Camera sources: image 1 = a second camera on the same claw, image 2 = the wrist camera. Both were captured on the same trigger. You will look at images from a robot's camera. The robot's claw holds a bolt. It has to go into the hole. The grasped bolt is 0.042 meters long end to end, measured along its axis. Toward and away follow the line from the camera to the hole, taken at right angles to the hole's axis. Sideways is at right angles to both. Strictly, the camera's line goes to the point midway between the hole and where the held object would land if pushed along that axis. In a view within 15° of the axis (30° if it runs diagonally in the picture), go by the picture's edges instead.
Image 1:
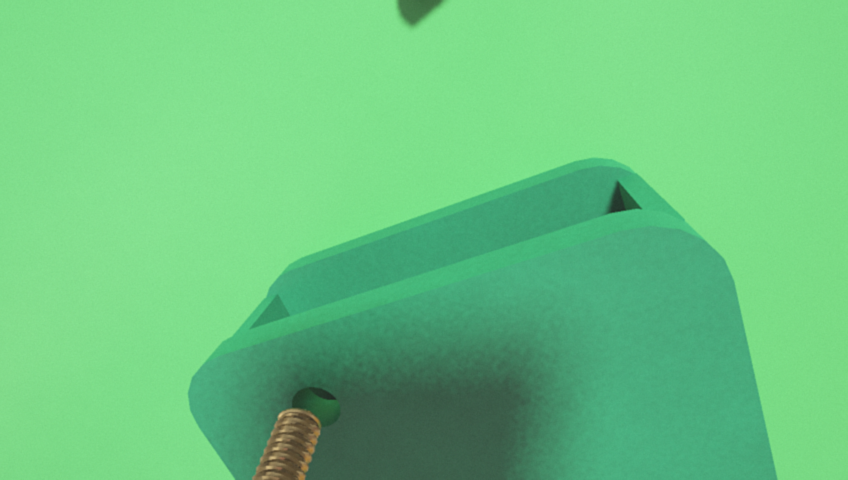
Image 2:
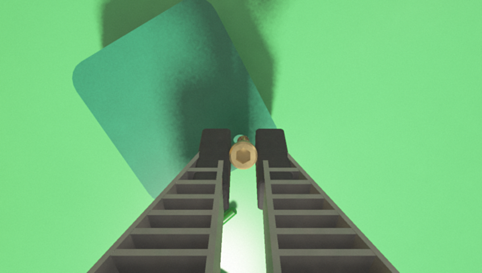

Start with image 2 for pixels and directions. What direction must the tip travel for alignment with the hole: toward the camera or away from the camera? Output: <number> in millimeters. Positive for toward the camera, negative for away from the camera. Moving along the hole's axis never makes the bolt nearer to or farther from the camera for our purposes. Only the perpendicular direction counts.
-0.6

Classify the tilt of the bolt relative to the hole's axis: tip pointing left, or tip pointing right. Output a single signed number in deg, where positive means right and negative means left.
+1

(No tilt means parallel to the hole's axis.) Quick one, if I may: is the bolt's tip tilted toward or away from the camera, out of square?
Away

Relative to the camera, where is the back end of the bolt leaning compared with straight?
Toward the camera
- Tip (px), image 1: (300, 420)
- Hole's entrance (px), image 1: (316, 407)
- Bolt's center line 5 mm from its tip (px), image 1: (288, 454)
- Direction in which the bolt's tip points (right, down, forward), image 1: [0.10, -0.55, 0.83]
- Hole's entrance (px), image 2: (240, 141)
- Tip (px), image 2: (243, 141)
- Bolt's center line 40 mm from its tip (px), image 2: (243, 154)
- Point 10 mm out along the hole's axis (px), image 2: (240, 148)
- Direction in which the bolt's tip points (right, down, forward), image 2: [0.00, -0.09, 1.00]
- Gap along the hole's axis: 2.2 mm
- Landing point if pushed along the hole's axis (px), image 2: (243, 140)
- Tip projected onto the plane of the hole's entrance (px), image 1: (306, 409)

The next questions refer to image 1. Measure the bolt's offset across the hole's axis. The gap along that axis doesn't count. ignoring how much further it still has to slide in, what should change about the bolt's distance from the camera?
make it closer

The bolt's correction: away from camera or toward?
Toward the camera.

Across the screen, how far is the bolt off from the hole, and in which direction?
1.1 mm to the left

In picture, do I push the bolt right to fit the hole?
Yes
